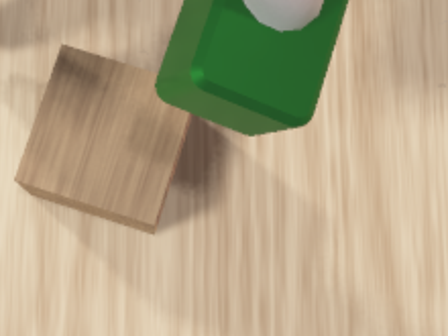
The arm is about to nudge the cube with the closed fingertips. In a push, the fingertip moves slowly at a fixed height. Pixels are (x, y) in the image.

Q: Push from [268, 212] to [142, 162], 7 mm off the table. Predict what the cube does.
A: It slides along with almost no turn.
